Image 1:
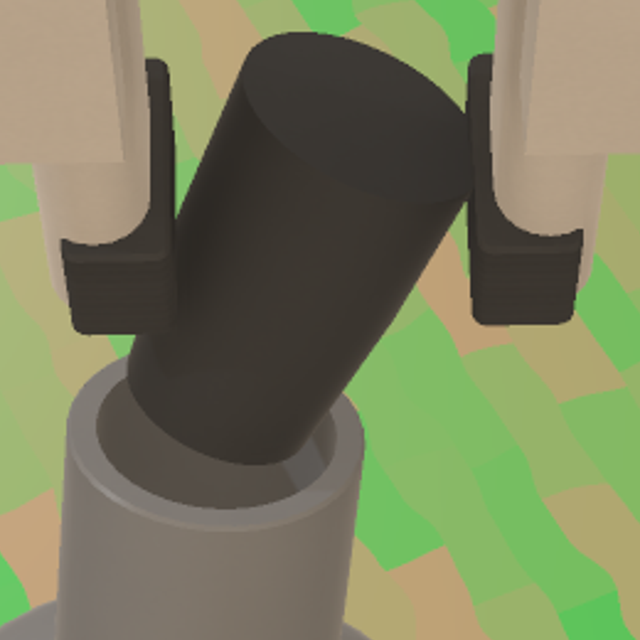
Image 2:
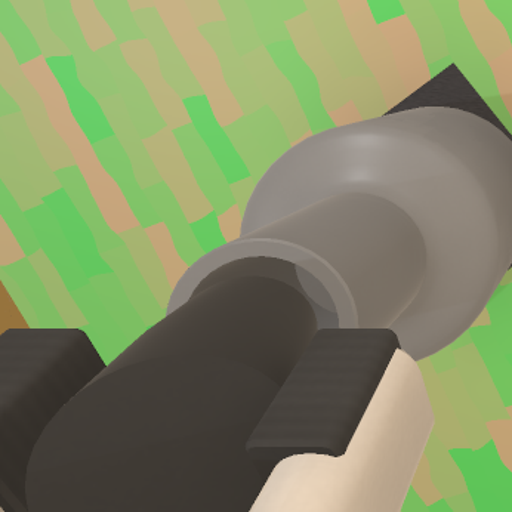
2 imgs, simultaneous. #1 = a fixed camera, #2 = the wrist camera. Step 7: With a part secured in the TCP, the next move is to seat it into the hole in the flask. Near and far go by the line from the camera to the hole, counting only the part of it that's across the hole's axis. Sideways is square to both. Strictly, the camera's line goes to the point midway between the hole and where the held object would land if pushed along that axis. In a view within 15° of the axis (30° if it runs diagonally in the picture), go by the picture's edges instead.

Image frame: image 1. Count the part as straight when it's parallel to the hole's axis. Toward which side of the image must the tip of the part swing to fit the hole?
Right
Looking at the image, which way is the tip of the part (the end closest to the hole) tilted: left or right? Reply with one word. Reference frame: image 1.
left
